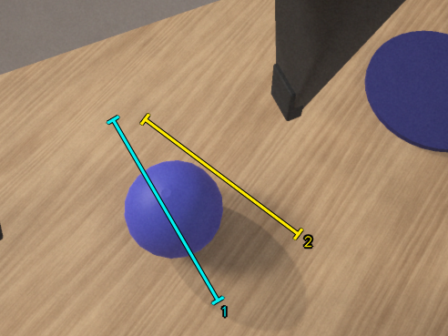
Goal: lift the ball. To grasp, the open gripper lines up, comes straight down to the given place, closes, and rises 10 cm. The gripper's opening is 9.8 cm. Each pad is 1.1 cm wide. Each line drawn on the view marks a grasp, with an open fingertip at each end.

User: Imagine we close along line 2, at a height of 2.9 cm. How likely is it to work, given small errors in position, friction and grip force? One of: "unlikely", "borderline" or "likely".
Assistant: unlikely
